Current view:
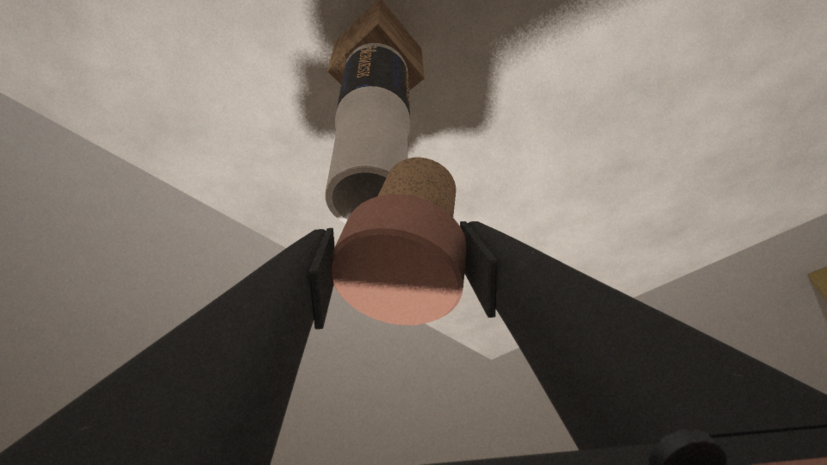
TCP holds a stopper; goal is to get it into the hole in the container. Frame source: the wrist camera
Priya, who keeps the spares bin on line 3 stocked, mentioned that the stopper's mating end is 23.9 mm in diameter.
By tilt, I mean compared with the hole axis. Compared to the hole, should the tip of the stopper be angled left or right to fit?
Left.
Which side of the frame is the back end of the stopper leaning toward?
Left
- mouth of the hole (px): [367, 200]
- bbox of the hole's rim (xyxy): [332, 172, 401, 224]
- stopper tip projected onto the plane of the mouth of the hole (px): [419, 172]
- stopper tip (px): [420, 188]
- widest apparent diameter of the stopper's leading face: 71 px
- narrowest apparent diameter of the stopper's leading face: 58 px
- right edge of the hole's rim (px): [401, 200]
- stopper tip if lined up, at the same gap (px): [366, 216]
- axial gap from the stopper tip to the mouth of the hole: 8.4 mm
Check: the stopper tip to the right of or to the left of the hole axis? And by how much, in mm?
right, 17.8 mm
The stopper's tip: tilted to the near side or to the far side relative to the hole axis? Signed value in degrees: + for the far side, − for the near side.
+5
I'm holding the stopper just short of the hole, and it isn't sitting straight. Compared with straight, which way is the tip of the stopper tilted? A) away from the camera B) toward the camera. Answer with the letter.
A
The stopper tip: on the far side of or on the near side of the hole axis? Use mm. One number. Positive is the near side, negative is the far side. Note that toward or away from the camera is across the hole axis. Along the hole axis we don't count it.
+12.8
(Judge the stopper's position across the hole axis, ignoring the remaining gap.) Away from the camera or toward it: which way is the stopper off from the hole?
toward
